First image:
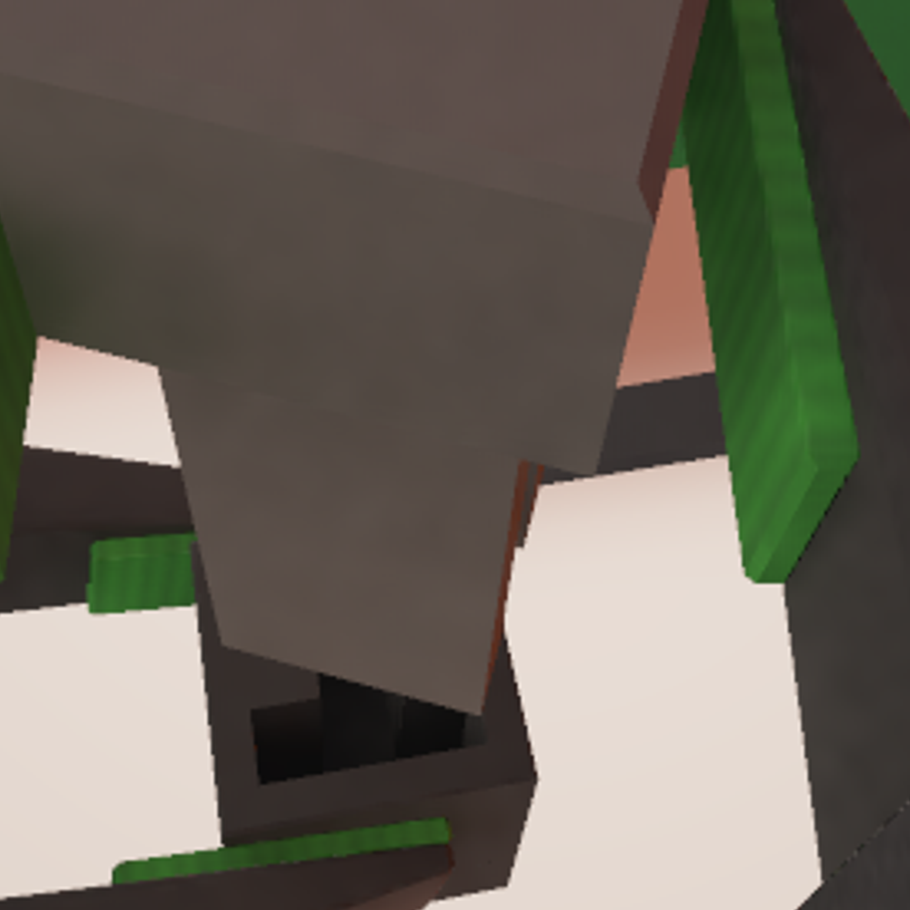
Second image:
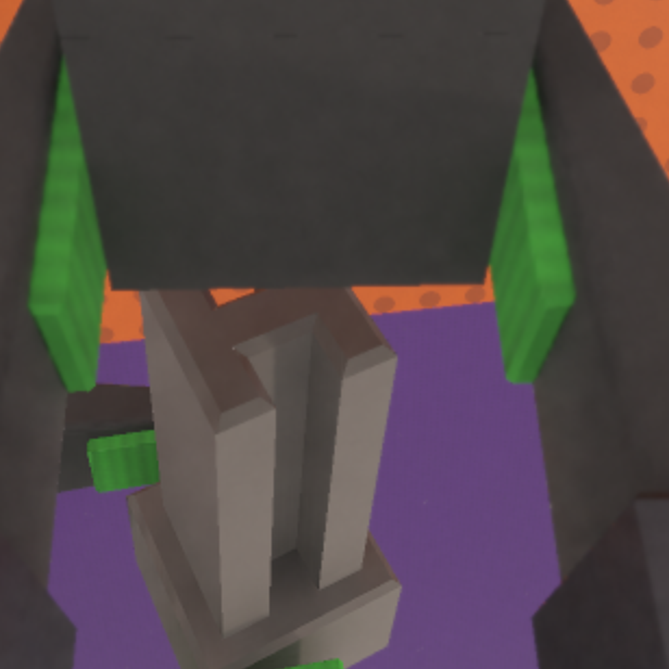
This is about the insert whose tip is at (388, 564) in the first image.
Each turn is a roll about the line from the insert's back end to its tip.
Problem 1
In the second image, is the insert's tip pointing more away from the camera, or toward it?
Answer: Toward
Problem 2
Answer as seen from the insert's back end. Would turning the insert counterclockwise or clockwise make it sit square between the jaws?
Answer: Counterclockwise
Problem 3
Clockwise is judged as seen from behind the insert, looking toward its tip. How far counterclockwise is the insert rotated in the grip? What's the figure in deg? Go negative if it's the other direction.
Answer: -16.4
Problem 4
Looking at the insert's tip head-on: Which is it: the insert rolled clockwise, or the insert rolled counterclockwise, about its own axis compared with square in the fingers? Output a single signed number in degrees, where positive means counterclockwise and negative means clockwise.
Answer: +16.4
